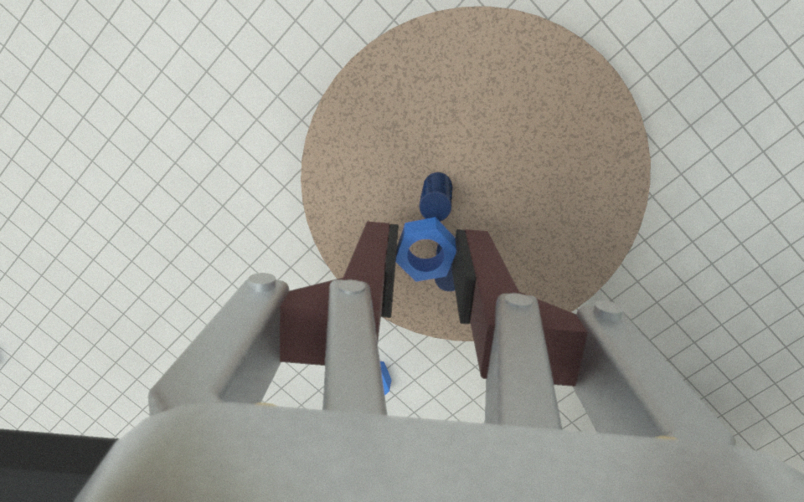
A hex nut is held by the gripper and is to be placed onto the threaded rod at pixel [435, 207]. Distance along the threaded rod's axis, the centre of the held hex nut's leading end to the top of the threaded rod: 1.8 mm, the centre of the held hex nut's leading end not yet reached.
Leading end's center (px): (425, 243)
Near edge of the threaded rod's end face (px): (437, 192)
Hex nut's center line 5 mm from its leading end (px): (425, 252)
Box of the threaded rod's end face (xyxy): [419, 192, 451, 222]
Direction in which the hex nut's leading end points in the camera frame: [0.04, -0.45, 0.89]
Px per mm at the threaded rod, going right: 4.2
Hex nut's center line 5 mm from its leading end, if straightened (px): (424, 250)
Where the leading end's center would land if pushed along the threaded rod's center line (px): (425, 240)
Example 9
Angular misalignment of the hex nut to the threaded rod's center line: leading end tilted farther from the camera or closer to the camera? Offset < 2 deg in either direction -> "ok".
Closer
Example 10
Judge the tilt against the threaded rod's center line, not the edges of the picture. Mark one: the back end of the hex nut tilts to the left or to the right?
right
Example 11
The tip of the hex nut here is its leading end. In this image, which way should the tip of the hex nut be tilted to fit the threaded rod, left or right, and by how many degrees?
Right, 4 degrees
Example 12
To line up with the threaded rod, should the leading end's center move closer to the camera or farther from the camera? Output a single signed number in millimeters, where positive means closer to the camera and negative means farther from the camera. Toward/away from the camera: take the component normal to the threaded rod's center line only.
8.7
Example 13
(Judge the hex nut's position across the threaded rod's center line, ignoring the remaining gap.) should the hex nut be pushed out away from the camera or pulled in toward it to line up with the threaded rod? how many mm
pulled in toward the camera, 8.7 mm
